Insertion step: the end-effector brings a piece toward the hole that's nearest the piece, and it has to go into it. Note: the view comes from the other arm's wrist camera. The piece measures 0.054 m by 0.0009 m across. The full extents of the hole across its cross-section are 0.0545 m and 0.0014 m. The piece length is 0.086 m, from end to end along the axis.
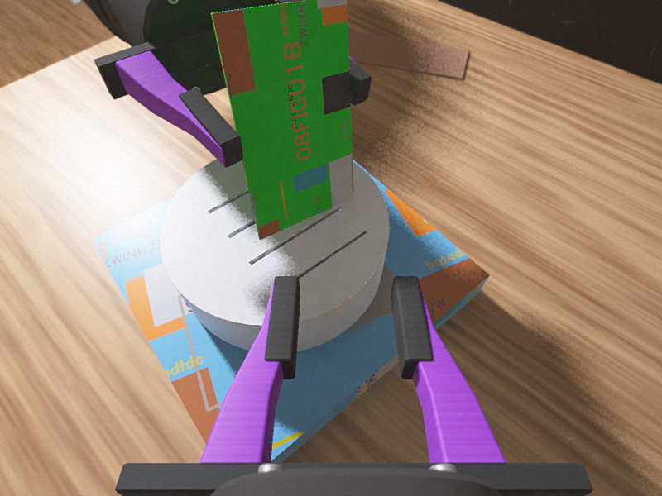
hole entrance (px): (297, 233)
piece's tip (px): (309, 217)
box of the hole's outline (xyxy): [251, 206, 340, 263]
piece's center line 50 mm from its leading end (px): (297, 109)
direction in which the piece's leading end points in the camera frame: [0.07, 0.81, 0.59]
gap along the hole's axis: 11.0 mm
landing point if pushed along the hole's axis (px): (310, 231)

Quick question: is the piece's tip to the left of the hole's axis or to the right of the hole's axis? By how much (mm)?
right, 6.5 mm

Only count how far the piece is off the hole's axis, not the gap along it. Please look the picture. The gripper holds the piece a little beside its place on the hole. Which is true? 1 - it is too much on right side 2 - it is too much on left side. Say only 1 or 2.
1

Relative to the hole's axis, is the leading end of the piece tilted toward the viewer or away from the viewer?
toward

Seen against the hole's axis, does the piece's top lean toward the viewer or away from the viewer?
away

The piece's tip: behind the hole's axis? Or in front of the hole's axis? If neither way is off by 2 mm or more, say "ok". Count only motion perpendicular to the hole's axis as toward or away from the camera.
ok
